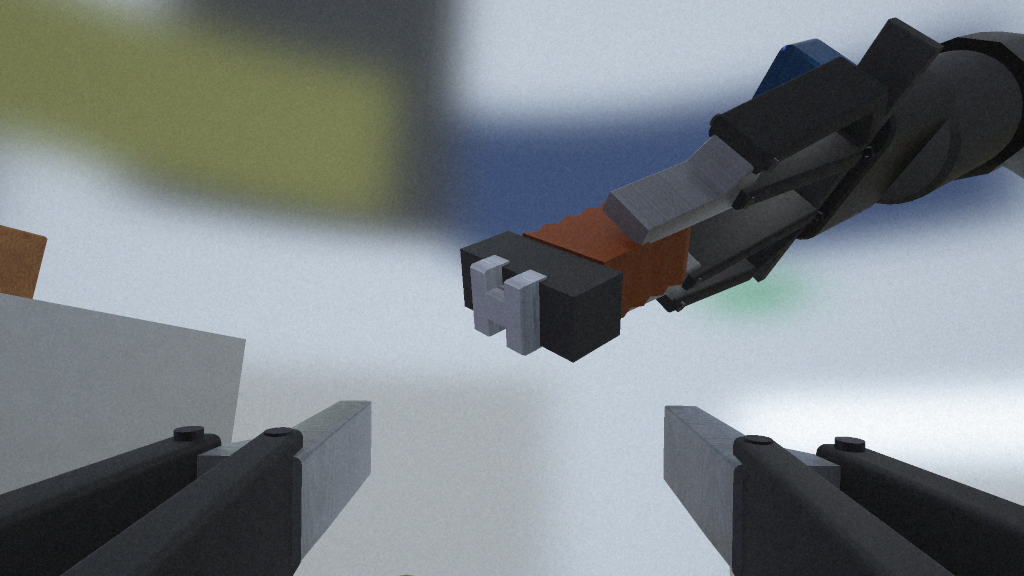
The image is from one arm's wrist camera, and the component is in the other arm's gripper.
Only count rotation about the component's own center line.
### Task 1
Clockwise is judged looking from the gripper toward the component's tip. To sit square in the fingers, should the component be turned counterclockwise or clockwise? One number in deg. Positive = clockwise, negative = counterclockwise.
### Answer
-26

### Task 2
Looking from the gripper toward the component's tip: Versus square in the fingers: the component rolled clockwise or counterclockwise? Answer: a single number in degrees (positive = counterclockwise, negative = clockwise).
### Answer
-26
